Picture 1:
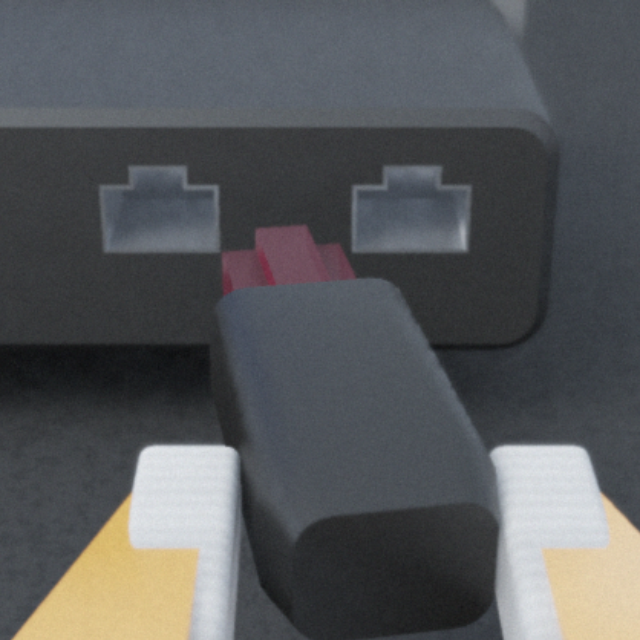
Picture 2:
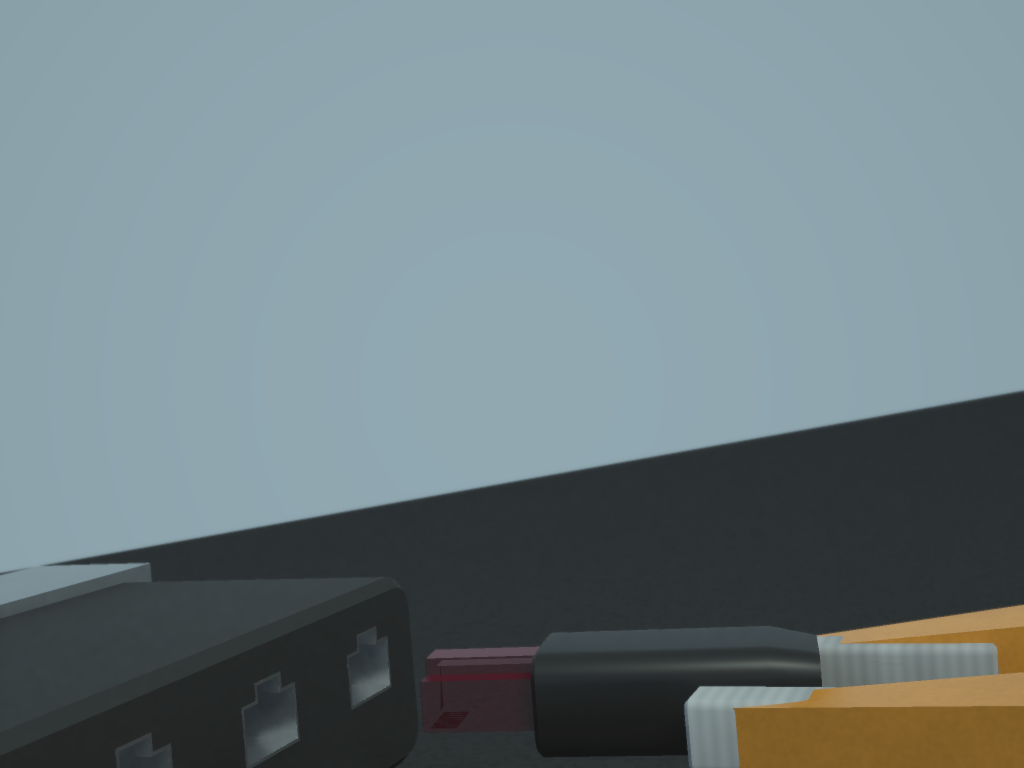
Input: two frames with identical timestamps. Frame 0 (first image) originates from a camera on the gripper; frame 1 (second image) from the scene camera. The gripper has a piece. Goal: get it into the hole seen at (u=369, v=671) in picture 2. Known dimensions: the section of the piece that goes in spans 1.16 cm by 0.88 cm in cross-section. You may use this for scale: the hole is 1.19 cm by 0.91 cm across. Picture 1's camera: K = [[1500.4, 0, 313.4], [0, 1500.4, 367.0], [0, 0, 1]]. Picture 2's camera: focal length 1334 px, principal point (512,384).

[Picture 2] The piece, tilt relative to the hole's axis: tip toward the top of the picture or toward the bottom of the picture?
down

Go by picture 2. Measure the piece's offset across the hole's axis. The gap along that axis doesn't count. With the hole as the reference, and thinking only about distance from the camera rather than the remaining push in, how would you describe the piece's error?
Closer to the camera than the target

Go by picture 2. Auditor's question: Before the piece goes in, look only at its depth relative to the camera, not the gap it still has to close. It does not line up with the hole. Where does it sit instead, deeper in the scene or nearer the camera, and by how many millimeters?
Nearer the camera, 13 mm

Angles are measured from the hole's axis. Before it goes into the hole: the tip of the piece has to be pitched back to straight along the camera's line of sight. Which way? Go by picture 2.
Away from the lens

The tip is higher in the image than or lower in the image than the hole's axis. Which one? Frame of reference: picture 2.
lower
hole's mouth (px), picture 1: (411,219)
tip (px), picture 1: (280,277)
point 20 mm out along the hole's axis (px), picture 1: (422,296)
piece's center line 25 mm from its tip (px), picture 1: (328,399)
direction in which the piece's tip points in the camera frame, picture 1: [-0.18, -0.47, 0.87]
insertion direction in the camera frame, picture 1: [0.00, -0.46, 0.89]
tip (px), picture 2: (431,695)
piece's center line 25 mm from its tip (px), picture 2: (620,691)
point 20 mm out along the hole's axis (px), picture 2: (496,672)
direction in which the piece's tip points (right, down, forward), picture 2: [-0.98, 0.07, 0.19]
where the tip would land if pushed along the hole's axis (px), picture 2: (323,693)
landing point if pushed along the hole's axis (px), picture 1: (283,215)

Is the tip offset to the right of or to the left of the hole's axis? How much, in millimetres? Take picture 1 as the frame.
14 mm left

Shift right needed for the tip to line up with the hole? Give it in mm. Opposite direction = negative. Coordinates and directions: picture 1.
14

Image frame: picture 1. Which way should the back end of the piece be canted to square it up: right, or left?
It should be canted left.

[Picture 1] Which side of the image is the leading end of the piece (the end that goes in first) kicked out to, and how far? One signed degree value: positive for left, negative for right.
10°
